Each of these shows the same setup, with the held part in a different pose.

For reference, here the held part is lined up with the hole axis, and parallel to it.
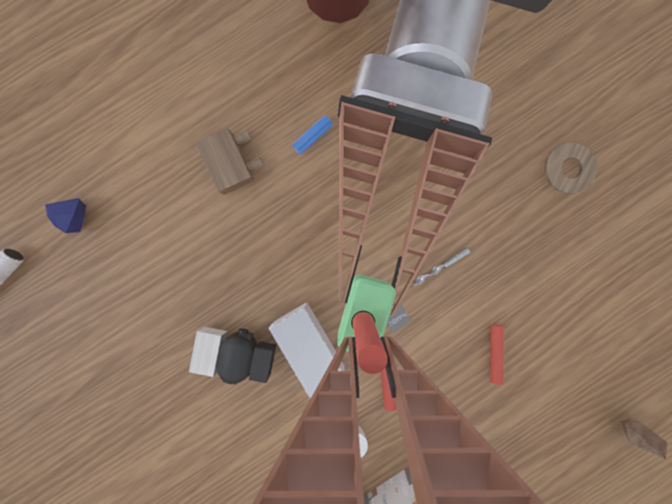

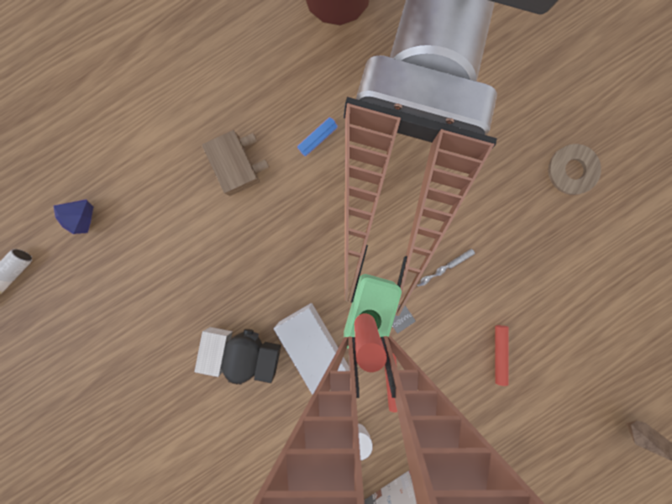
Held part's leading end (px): (364, 324)
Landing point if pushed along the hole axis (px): (364, 323)

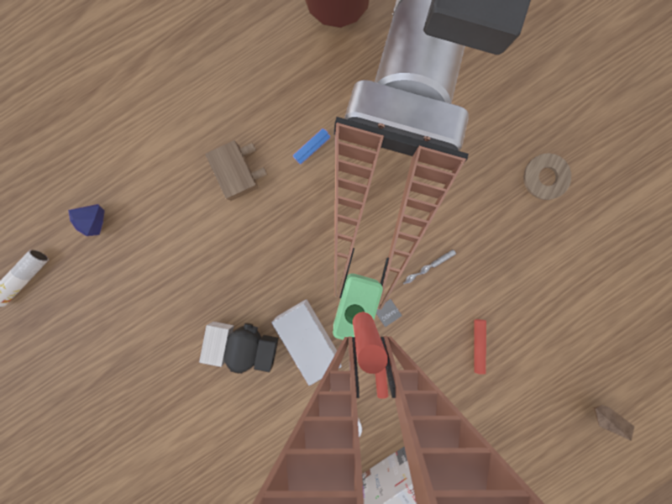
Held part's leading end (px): (363, 322)
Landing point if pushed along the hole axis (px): (360, 309)

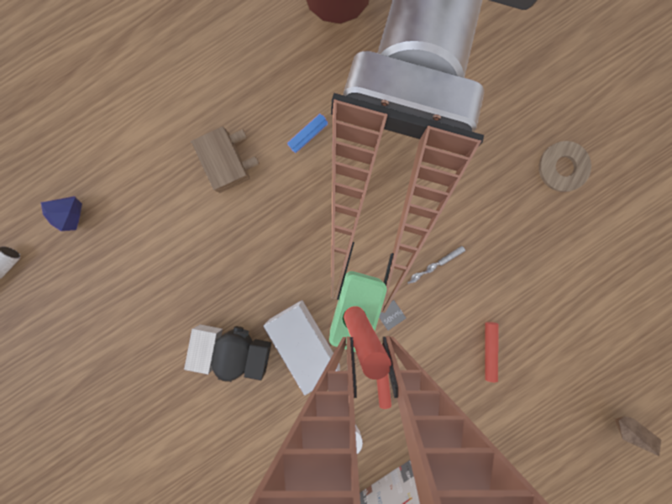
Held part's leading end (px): (354, 316)
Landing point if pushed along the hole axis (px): (354, 315)
